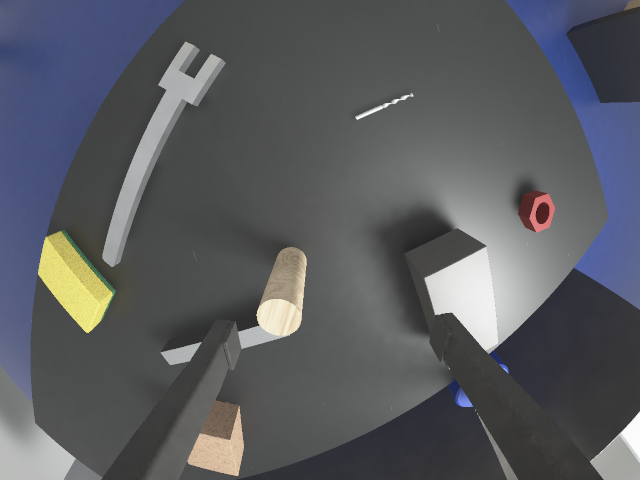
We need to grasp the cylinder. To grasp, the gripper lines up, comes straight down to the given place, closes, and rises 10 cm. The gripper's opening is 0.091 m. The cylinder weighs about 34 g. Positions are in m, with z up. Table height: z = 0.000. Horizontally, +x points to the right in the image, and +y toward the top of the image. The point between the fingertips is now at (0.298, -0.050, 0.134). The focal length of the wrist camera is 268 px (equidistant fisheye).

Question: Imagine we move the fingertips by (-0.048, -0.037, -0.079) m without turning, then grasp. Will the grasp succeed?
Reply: No.

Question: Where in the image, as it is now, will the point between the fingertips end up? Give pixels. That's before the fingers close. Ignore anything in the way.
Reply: (267, 310)

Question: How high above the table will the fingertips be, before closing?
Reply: 0.056 m
